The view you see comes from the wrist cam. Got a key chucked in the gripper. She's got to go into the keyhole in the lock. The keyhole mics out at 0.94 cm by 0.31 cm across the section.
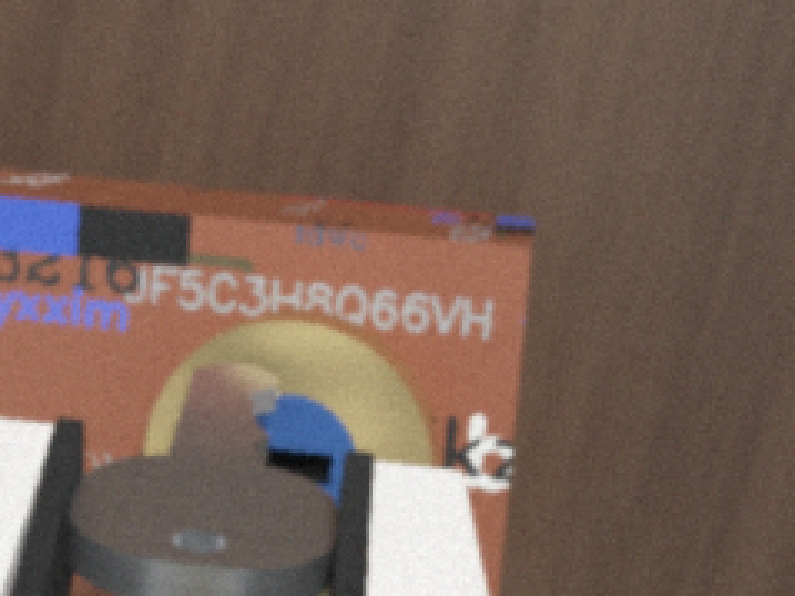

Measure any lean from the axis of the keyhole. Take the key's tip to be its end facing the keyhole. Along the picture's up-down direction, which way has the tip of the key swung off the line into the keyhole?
Upward

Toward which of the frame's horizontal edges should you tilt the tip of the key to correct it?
Toward the bottom edge

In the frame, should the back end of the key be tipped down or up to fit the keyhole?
up

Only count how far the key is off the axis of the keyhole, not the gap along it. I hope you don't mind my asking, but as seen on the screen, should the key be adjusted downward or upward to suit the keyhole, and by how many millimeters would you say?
Downward, 9.8 mm

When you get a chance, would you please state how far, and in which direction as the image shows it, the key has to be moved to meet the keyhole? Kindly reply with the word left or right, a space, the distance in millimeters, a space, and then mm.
right 4.2 mm

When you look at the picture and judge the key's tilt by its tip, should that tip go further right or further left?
The tip should go further right.

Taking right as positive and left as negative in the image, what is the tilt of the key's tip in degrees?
-5.6°
